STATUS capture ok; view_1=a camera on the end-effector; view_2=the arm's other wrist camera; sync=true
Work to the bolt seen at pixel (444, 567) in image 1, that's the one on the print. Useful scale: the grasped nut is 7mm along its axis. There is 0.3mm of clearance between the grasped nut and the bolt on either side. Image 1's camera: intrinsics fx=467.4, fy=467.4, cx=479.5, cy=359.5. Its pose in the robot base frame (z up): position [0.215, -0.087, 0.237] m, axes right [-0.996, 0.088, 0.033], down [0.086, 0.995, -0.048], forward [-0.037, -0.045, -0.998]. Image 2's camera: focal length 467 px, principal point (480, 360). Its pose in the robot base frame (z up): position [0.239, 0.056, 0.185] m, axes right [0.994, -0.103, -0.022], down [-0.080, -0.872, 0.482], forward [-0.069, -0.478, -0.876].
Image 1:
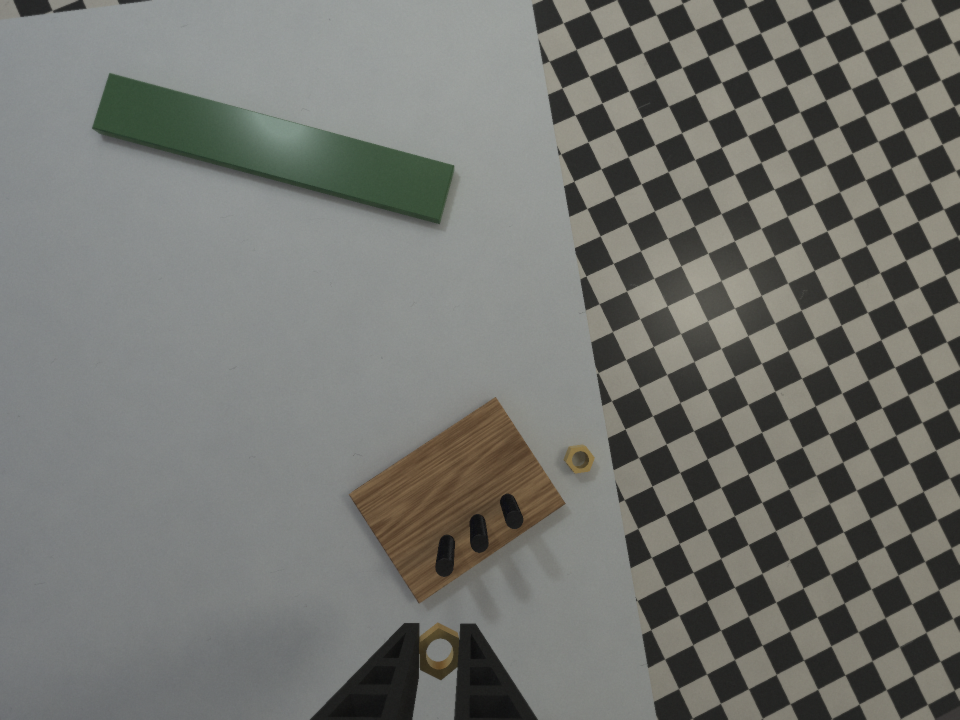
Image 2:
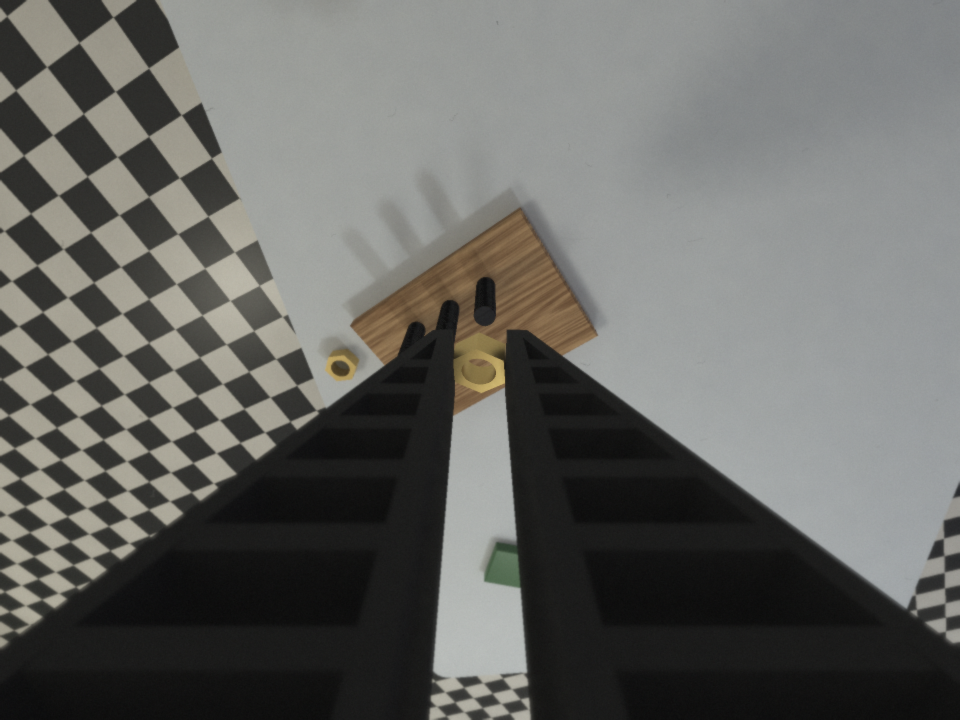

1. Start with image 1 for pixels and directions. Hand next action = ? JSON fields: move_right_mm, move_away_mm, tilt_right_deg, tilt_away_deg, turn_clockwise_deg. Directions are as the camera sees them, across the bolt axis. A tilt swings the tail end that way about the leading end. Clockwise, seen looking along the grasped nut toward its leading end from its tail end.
{"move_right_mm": -1.0, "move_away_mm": -8.4, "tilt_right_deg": -4, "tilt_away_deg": 12, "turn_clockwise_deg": 0}
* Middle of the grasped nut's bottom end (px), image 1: (438, 646)
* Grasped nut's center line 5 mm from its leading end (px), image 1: (439, 652)
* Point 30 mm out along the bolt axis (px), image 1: (440, 600)
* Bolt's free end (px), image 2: (484, 316)
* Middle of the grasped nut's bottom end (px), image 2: (481, 354)
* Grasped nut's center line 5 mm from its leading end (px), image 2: (479, 367)
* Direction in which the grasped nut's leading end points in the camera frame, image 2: [0.11, -0.65, 0.75]
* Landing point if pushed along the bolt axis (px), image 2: (484, 293)
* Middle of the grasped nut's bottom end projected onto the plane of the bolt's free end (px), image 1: (444, 588)
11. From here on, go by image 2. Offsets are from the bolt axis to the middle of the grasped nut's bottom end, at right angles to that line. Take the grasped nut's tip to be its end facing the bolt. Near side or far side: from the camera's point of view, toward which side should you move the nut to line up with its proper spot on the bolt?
Far side
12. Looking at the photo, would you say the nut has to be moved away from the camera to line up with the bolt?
Yes
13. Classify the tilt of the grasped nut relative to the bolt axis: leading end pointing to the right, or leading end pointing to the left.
Right
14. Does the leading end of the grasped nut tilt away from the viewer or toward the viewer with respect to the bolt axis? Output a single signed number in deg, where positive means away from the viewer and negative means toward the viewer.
-12
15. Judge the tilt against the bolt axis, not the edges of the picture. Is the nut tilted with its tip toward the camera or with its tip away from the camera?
It's tilted 12° with its tip toward the camera.
